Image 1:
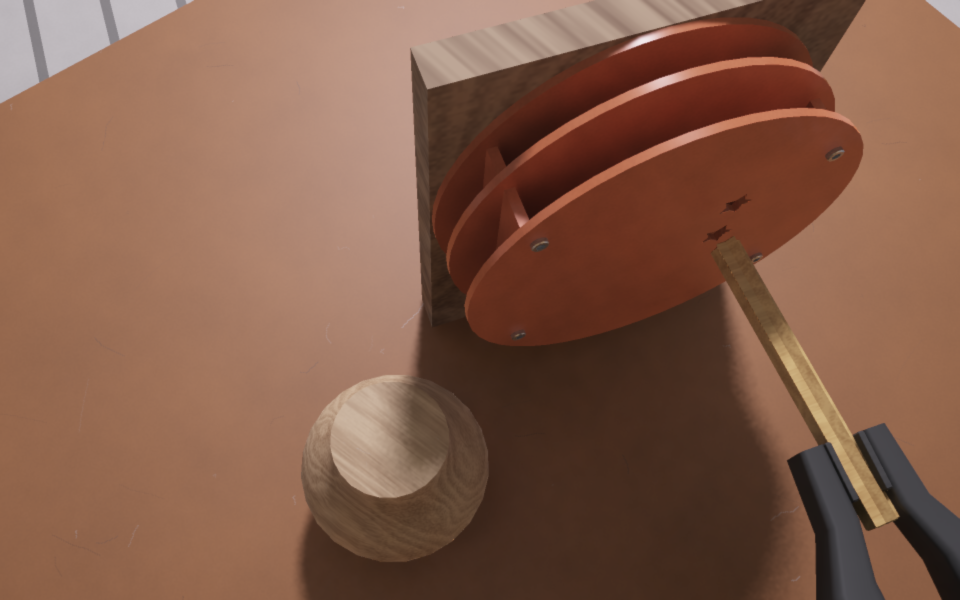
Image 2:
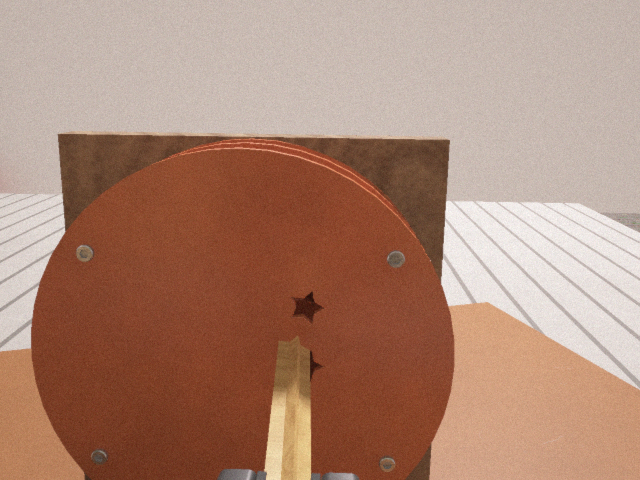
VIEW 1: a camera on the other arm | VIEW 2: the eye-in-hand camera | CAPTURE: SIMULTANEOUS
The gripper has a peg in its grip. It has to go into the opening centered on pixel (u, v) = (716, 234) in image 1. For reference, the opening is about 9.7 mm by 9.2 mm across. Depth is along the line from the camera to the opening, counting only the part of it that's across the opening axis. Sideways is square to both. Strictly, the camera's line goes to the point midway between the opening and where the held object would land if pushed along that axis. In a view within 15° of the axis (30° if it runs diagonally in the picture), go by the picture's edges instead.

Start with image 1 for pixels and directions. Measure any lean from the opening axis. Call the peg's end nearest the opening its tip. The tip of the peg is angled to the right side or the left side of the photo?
It is angled to the left side.
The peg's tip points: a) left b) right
a
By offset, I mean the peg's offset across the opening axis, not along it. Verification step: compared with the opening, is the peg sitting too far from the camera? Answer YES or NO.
NO
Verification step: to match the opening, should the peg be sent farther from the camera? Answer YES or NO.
YES
